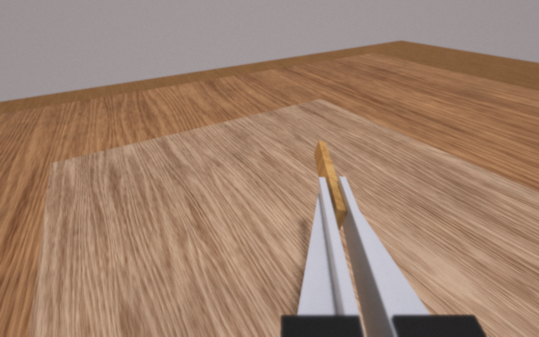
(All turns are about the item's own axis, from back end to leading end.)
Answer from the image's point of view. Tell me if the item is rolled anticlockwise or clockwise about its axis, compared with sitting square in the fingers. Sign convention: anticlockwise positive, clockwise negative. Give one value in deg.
-17
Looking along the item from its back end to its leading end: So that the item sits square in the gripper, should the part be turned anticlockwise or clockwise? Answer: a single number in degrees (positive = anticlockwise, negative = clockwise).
+17
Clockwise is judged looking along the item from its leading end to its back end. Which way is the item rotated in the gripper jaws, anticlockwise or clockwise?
anticlockwise
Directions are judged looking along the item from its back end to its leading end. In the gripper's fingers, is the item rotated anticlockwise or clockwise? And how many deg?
clockwise, 17°
